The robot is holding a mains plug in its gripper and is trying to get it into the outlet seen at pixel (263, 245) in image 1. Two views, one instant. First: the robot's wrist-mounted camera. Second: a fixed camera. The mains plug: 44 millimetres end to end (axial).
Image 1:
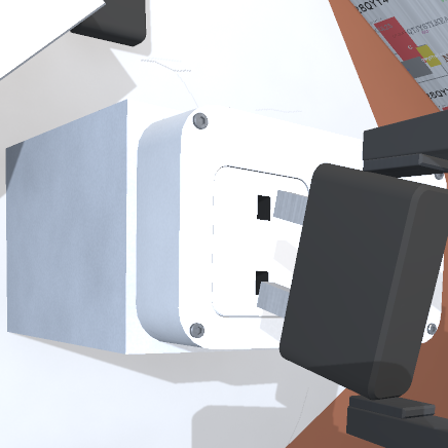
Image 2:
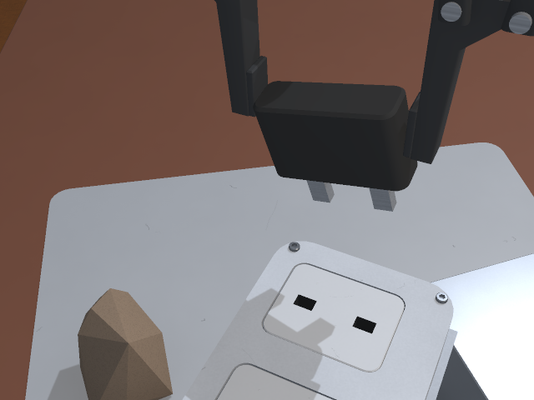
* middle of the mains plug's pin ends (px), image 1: [271, 249]
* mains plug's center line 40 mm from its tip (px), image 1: [399, 293]
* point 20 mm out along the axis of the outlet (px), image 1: [305, 243]
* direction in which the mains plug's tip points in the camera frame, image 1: [-0.73, -0.32, 0.60]
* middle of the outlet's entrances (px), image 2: [334, 313]
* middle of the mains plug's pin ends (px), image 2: [354, 202]
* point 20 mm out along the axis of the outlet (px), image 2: [337, 276]
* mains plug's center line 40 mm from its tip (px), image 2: [328, 107]
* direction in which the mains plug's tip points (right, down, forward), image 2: [0.28, 0.69, 0.67]
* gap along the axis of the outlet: 33.4 mm
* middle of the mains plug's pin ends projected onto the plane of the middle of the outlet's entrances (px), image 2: [346, 267]
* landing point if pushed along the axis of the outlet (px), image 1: [199, 252]
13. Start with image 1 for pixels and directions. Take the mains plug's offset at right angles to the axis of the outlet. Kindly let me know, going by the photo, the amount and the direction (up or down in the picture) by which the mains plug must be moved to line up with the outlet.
Up, 1.1 mm
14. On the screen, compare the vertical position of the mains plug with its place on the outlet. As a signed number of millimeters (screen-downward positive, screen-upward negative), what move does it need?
-1.1 mm
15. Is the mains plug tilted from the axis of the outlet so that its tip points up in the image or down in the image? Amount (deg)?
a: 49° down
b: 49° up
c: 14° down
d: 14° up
d
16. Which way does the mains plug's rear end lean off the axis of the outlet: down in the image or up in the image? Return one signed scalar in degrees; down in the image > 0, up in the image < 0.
14
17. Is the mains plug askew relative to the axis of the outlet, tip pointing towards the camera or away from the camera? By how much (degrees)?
towards, 5°
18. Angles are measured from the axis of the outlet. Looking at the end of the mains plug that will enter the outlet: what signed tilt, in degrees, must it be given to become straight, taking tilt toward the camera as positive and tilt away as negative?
-5°
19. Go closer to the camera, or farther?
Farther.
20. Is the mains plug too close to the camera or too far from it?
Too close
